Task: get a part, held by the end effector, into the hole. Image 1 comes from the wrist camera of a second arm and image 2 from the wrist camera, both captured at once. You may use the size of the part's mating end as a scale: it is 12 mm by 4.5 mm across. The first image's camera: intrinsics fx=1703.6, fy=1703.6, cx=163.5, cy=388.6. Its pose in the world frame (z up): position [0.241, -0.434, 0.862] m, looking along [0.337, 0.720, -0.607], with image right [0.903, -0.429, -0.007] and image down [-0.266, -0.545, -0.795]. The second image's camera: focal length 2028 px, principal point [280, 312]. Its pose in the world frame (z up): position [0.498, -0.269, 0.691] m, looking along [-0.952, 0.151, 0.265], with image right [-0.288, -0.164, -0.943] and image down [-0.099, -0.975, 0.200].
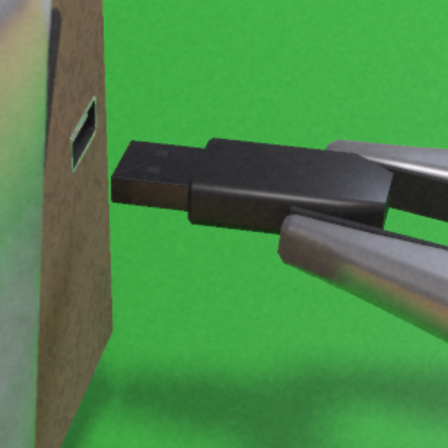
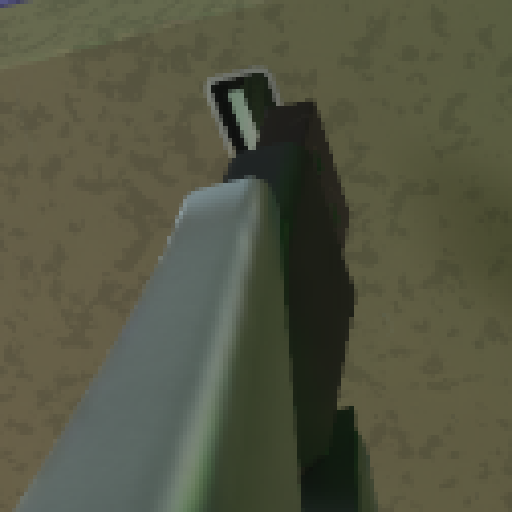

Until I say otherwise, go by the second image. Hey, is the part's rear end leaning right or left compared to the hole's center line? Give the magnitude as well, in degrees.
0°
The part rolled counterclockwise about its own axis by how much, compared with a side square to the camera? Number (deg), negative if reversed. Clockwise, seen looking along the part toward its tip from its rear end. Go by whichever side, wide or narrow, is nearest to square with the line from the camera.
28
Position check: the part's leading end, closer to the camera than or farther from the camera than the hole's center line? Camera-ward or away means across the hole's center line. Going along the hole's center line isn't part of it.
Closer
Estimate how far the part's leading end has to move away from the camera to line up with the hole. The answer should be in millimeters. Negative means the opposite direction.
2
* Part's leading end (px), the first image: [120, 170]
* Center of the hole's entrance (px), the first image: [83, 133]
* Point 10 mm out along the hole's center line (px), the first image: [149, 141]
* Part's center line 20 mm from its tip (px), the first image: [252, 185]
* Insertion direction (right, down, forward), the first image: [-0.97, -0.14, 0.19]
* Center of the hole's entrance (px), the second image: [259, 139]
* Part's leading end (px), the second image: [308, 162]
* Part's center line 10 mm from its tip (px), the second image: [295, 219]
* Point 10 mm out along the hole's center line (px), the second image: [244, 192]
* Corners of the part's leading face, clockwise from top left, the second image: [264, 107], [314, 97], [351, 215], [303, 225]
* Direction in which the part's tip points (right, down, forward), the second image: [0.12, -0.53, 0.84]
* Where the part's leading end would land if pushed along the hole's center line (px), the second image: [315, 132]
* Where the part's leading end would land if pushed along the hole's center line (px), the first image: [84, 166]
